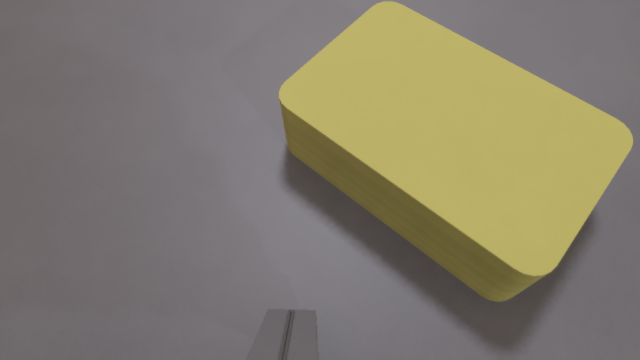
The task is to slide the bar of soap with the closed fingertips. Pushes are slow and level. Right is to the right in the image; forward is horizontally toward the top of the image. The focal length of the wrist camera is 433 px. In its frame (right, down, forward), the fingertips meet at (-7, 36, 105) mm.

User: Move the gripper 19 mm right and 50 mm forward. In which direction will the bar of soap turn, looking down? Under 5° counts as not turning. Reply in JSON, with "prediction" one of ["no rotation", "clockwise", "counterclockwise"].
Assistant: {"prediction": "clockwise"}
